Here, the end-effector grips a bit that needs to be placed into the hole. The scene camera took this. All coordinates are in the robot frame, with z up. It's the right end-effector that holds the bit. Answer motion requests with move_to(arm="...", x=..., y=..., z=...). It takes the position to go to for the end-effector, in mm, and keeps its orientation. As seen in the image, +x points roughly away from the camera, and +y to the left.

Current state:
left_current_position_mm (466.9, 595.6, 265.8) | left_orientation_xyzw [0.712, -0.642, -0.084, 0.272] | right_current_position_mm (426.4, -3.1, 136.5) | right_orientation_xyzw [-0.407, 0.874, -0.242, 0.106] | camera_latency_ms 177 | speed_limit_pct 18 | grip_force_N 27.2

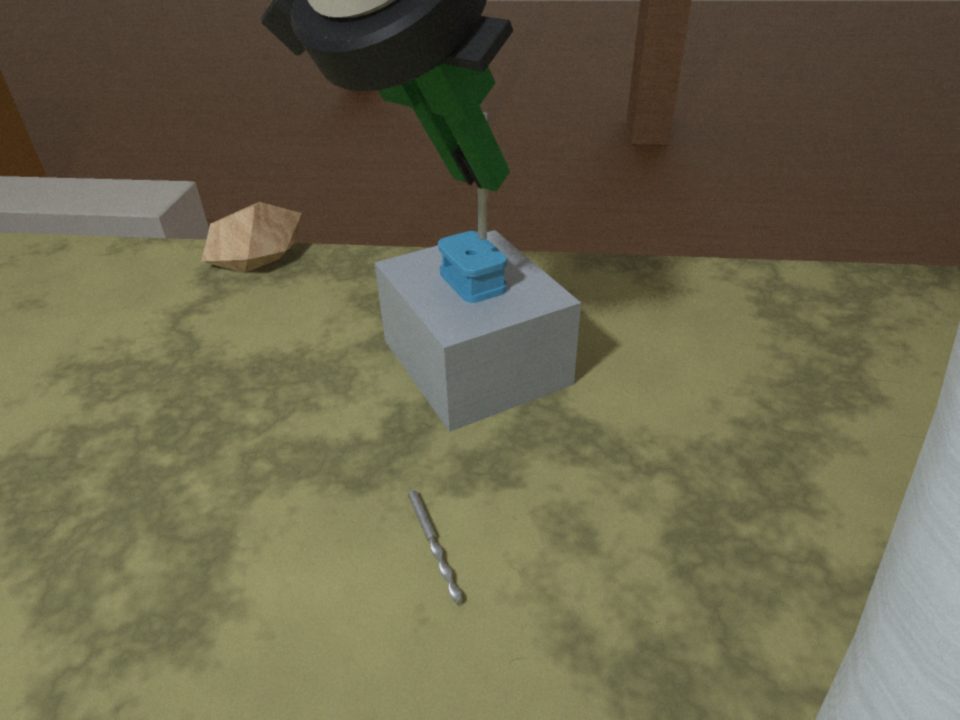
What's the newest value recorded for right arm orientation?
[-0.407, 0.874, -0.242, 0.106]
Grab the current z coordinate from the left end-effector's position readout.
265.8 mm
